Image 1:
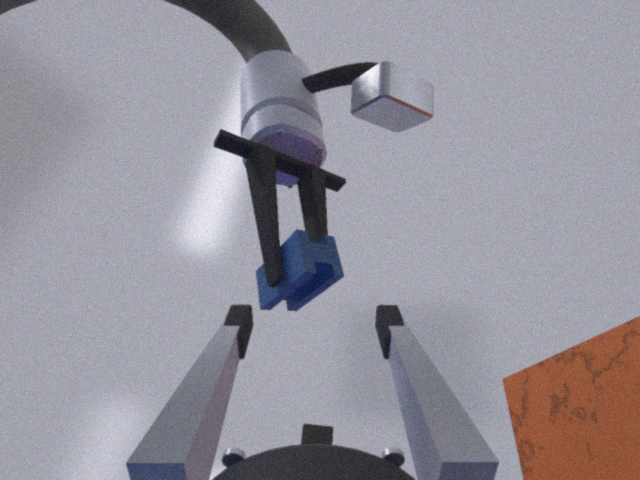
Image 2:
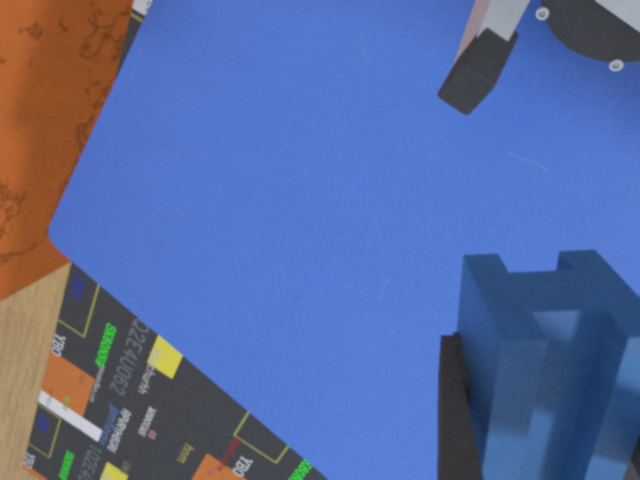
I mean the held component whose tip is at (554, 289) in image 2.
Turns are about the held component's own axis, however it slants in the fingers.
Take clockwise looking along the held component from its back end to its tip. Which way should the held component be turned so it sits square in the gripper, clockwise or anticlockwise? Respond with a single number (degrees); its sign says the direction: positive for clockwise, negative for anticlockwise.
-4.4

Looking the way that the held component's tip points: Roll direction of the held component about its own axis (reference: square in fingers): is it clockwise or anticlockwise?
Clockwise
